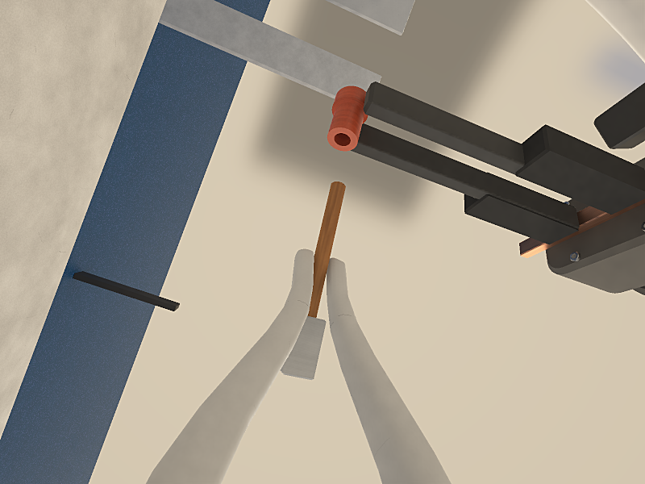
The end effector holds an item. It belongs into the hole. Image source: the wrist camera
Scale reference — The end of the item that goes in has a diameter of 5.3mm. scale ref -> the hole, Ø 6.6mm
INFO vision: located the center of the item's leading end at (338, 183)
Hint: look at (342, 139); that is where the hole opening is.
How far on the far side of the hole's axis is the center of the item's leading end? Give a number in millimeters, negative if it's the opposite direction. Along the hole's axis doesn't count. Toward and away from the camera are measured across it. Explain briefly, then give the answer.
Tip at (338, 183), hole at (342, 139)
Gap along the axis ≈ 23.8 mm
Pushed straight in, it lands at (351, 136)
Its miss has a component of 5.9 px closer to the camera
Scale that way ≈ 1.94 px/mm
Offset = 5.9 / 1.94 = 3.0 mm
So: -3.0

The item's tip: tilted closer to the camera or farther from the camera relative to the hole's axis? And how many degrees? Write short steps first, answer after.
If it were straight, the item would be seen about 51° from end-on
It's seen about 68° from end-on
Its tail end leans 68 - 51 = 17° farther from the camera, so its tip points closer to the camera
So: closer, 17 degrees
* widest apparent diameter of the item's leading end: 12 px
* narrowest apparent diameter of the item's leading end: 4 px
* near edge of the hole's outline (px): (343, 133)
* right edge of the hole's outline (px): (350, 142)
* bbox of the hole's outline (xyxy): [334, 133, 350, 146]
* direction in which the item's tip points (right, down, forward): [0.22, -0.95, 0.22]
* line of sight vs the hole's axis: 45 degrees
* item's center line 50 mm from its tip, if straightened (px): (303, 319)
